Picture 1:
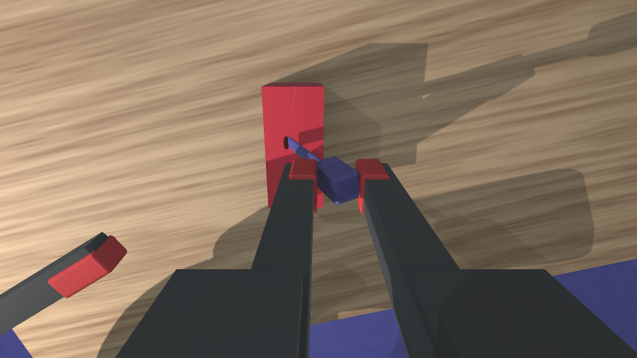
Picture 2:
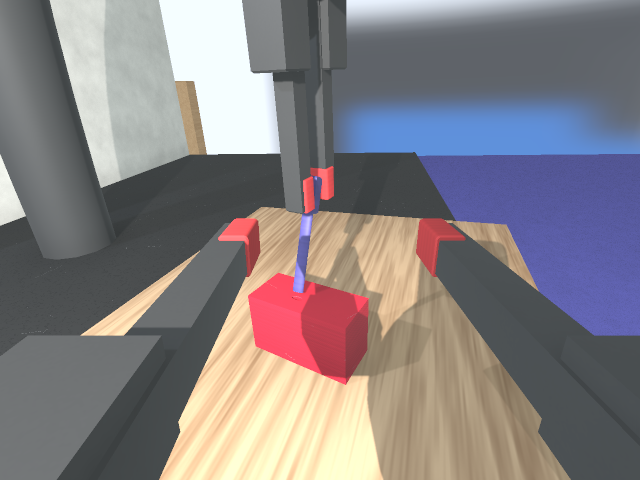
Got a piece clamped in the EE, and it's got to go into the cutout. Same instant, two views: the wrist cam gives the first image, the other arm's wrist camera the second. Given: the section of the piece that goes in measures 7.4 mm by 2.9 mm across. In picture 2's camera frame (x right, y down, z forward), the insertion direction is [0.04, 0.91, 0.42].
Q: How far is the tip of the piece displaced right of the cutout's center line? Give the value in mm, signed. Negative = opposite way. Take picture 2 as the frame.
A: 1

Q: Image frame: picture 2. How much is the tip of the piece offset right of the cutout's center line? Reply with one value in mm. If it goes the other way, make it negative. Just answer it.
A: 1

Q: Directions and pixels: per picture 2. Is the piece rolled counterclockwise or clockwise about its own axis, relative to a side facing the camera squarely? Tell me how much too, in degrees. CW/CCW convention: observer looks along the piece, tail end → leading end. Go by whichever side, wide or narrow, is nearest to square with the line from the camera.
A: Can't tell exactly from this view: somewhere between 27° clockwise and 10° counterclockwise. A closer look or another angle would help.

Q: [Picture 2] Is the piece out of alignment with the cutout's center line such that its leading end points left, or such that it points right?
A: left

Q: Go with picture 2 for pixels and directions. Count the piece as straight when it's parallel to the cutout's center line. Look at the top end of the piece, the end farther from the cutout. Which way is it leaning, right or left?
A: Right

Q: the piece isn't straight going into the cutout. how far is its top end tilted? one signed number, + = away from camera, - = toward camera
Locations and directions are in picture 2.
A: +15°

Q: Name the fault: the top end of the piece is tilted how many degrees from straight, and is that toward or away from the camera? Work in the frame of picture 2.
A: 15 degrees away from the camera

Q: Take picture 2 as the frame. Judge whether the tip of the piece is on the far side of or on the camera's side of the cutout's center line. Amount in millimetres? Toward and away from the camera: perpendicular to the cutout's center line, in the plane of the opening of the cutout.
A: 2 mm to the far side

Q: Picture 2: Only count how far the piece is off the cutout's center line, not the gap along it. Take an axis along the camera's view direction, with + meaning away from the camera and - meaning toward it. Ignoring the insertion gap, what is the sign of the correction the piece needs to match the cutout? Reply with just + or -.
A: -

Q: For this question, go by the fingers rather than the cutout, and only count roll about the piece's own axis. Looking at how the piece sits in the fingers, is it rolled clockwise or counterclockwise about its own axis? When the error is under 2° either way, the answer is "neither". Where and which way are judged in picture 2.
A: counterclockwise
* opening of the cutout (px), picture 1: (286, 142)
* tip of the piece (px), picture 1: (290, 142)
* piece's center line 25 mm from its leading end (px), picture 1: (304, 153)
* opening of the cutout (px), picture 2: (297, 298)
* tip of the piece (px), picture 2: (297, 291)
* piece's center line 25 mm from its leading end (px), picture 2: (302, 255)
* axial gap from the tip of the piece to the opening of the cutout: 3 mm
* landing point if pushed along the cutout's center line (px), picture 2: (298, 296)
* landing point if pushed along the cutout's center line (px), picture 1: (290, 141)

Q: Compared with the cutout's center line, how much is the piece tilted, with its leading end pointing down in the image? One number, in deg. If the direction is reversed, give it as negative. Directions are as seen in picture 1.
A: 0
